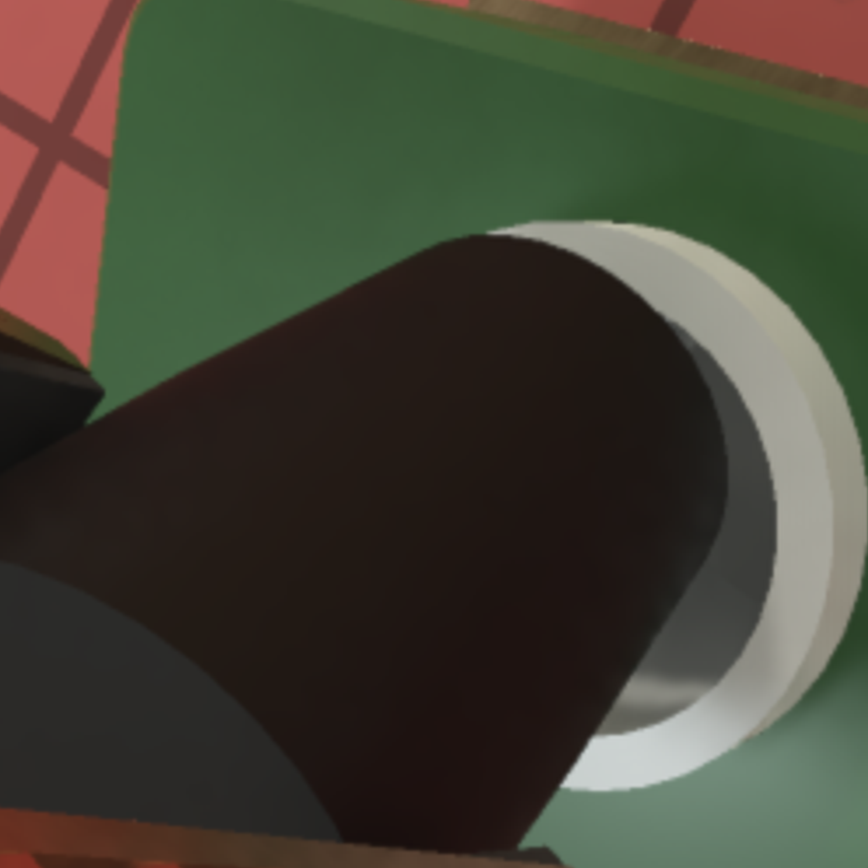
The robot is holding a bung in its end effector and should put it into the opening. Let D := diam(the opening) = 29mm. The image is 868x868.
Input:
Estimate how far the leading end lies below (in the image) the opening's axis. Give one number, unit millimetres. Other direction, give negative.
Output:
-5

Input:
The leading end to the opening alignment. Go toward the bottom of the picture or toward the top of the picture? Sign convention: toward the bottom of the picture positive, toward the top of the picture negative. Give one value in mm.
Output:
+5

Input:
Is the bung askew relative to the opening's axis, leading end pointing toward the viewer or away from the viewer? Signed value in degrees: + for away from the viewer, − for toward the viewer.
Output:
-3.9

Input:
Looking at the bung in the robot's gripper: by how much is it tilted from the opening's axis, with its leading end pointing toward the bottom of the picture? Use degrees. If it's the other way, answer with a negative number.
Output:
-18.5

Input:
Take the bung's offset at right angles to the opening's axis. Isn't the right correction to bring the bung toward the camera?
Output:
No

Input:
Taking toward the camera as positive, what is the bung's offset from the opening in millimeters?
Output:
1 mm

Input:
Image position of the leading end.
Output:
[533, 439]

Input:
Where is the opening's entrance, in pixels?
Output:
[567, 515]

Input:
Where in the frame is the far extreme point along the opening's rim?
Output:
[380, 554]

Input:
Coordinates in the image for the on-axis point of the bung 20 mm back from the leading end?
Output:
[365, 593]

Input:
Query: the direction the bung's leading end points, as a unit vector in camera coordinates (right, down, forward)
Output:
[0.33, -0.54, 0.78]

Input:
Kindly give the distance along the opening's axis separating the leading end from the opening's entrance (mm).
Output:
4 mm

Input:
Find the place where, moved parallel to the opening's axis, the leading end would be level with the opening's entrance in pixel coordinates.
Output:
[566, 433]

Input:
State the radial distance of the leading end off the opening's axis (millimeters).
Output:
5 mm
